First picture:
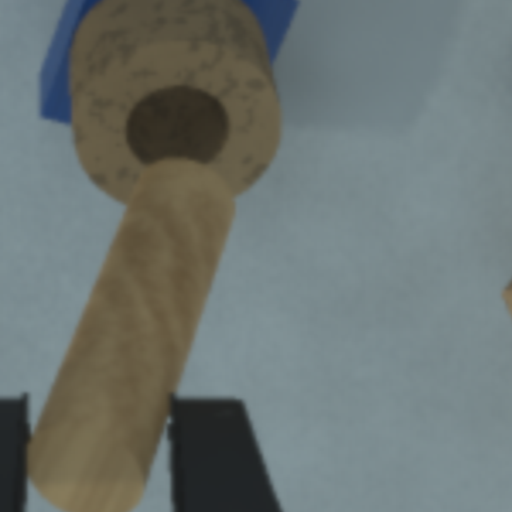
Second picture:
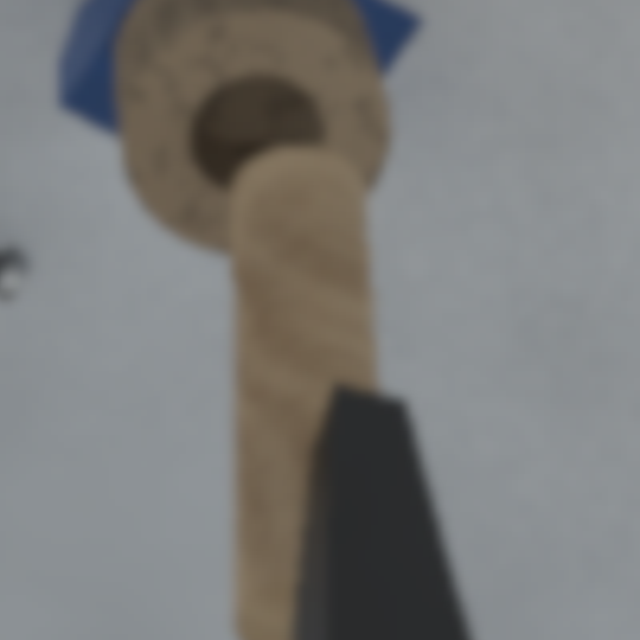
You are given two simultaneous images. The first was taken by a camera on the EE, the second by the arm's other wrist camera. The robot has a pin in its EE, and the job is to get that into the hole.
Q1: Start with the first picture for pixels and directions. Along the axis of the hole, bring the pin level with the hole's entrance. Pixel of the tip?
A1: [177, 149]
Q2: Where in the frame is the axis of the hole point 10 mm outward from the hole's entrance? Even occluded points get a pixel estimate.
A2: [184, 180]
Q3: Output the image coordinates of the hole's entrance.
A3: [177, 129]
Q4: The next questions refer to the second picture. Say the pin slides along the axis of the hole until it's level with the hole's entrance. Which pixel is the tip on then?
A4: [286, 140]
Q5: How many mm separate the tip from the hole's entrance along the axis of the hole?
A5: 10 mm
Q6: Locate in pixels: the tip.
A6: [298, 194]
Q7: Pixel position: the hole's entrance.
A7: [256, 135]
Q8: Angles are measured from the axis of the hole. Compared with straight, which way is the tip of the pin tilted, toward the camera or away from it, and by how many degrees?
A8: Toward the camera, 16°
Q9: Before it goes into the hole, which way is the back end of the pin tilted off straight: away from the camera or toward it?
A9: The back end is tilted 16° away from the camera.
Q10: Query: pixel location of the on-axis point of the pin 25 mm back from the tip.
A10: [307, 423]
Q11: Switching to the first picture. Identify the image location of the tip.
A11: [184, 201]
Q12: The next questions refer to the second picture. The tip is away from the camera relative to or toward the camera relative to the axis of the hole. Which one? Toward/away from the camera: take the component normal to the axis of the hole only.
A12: away
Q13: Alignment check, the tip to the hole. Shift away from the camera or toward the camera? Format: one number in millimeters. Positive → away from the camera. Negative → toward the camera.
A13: -1
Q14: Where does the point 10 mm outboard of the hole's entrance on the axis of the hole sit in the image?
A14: [267, 188]
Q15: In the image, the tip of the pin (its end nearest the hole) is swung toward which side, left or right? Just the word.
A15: right
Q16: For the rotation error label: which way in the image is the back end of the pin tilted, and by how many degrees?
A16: Left, 7°
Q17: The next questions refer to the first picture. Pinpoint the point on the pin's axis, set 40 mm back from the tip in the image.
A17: [92, 449]
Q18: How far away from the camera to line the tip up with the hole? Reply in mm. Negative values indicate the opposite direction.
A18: -3
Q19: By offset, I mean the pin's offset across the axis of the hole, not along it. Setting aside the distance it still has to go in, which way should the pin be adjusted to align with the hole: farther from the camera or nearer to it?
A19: Nearer
